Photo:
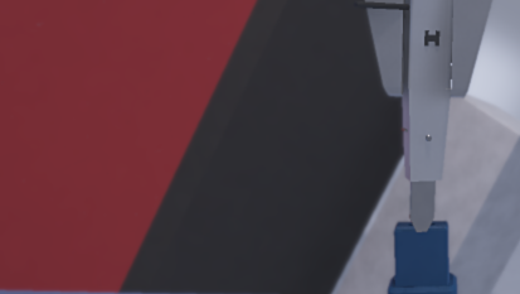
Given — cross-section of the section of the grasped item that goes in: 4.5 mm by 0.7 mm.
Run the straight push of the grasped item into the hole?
Not yet. Tilt the grasped item's tail end 3° to the left, pivoting on its leading end. Twist it 19° clockwise, as seen from its tail end. Move the grasped item 5.4 mm further from the camera. Then guide it straight in.
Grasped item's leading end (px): (421, 231)
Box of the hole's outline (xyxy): [407, 223, 435, 226]
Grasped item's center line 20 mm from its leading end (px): (425, 122)
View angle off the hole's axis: 75°

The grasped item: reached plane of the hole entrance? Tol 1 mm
Yes
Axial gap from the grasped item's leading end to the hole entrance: 0.2 mm
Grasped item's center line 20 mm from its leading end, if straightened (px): (418, 122)
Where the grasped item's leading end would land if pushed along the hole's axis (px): (421, 232)
